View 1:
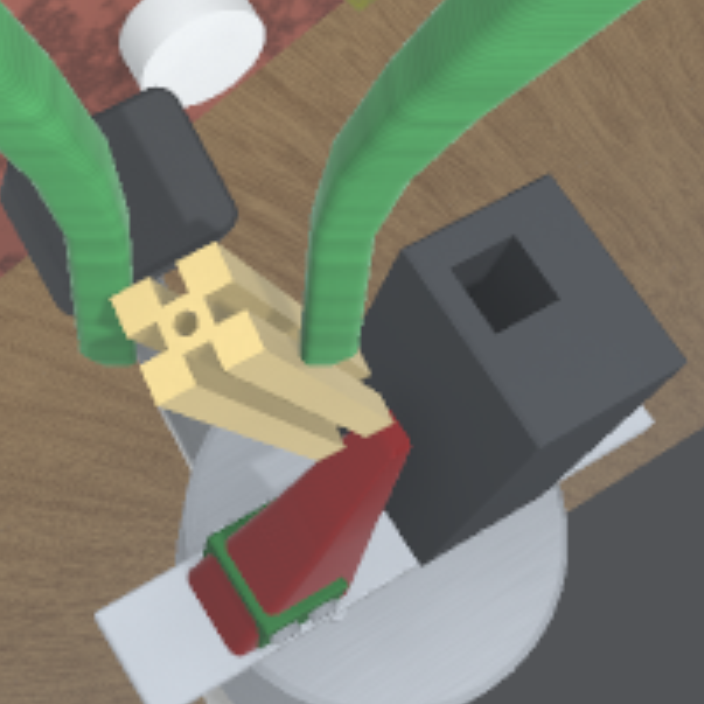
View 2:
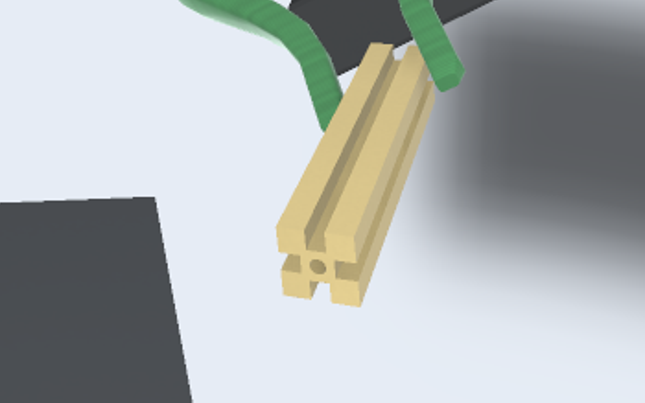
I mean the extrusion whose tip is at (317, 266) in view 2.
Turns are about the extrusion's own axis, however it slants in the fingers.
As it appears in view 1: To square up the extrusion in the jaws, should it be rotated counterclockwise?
No

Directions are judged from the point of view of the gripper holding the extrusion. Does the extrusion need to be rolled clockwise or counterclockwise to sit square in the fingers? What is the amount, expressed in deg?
Clockwise, 24°

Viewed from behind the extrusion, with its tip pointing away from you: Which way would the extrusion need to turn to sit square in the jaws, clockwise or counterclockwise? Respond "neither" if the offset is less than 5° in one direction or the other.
Clockwise
